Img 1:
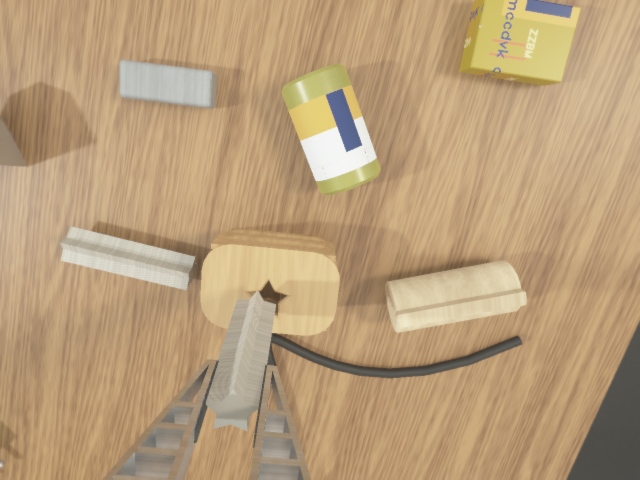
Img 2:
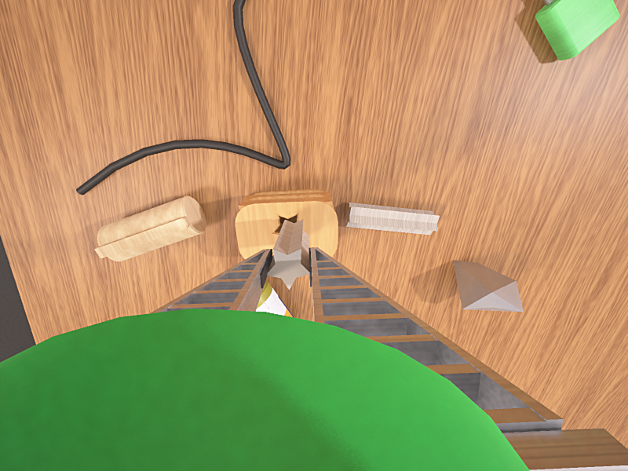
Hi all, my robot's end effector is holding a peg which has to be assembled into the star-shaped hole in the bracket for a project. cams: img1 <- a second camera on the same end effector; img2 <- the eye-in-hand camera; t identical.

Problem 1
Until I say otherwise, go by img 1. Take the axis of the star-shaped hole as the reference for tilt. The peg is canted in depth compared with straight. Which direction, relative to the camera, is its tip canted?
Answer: Toward the camera
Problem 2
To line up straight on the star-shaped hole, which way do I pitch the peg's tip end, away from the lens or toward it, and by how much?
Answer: Away from the lens, 8°
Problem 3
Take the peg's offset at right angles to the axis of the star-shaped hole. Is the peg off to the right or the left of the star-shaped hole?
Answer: It's off to the left.
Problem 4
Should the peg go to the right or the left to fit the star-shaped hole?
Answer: It should go to the right.
